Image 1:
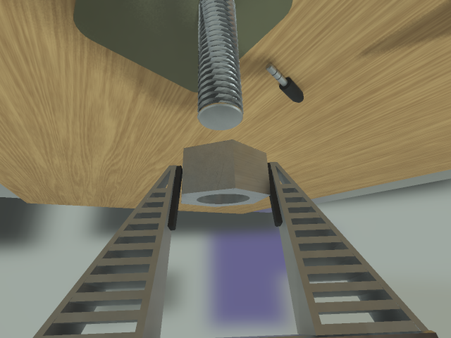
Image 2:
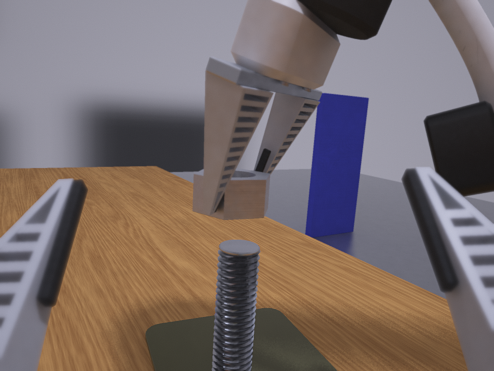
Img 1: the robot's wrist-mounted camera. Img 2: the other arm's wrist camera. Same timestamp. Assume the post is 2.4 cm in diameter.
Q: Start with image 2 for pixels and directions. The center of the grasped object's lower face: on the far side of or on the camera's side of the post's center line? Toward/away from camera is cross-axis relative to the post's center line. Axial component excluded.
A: far side
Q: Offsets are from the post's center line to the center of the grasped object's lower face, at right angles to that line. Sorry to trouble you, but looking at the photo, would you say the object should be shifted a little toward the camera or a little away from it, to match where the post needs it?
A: toward
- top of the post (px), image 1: [220, 119]
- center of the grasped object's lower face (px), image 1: [221, 159]
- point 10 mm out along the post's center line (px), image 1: [221, 136]
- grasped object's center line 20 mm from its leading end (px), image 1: [223, 198]
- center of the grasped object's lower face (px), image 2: [231, 210]
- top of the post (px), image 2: [239, 245]
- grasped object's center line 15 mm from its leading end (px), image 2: [232, 183]
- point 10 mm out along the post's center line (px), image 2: [240, 228]
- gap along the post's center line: 19.5 mm
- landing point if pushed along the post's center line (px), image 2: [229, 243]
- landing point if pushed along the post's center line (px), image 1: [220, 125]
